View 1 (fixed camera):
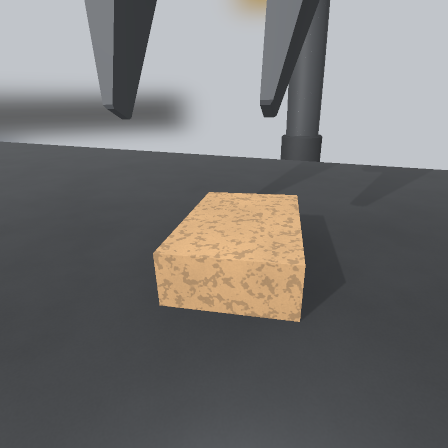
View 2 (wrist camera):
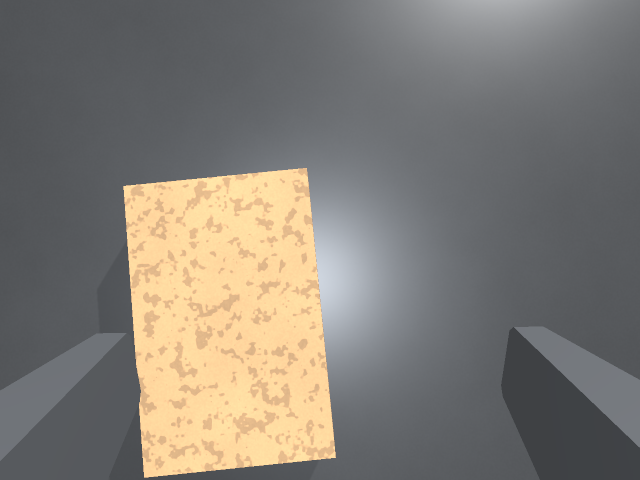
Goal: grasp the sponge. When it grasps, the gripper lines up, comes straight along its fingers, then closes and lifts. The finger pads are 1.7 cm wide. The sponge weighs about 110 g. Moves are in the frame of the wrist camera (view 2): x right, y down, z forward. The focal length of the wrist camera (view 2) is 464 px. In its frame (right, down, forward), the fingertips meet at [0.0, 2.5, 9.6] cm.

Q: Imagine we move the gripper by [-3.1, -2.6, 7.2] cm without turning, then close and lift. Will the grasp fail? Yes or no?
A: No

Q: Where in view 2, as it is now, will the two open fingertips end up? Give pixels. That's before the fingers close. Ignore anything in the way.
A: [128, 239] and [338, 236]

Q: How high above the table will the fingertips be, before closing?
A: 0.8 cm

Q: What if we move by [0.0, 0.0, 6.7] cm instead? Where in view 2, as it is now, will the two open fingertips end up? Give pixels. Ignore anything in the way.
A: [211, 313] and [429, 309]

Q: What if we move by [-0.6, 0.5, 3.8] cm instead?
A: [167, 347] and [431, 342]

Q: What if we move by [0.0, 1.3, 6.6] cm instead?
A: [211, 350] and [429, 346]

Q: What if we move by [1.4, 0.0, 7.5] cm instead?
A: [256, 309] and [462, 306]
